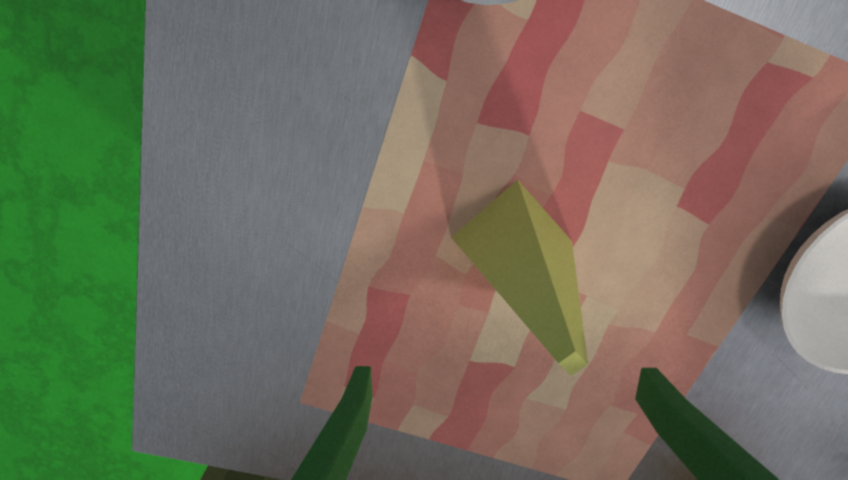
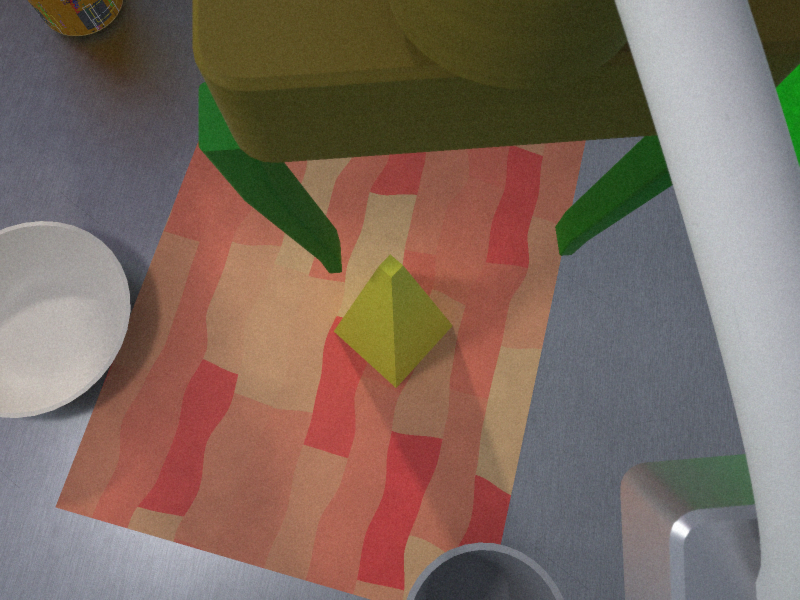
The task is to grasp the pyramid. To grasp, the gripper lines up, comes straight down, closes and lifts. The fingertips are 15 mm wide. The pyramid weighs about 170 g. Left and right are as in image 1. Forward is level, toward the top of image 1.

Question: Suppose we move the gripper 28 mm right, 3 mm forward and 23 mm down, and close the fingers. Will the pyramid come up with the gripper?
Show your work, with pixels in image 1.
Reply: Open fingertips: (443, 341) and (681, 342)
Their height above the table: 124 mm
Way in: clear.
The fingers overlap it by 16 mm from their tips.
Width at the pads: 19 mm
Once gripped, the pads press on it about 15° from head-on.
Weight: about 170 g
Center of mass: (523, 262), 0 mm horizontally from the middle of where it's gripped
The pads can hold that.
Answer: Yes
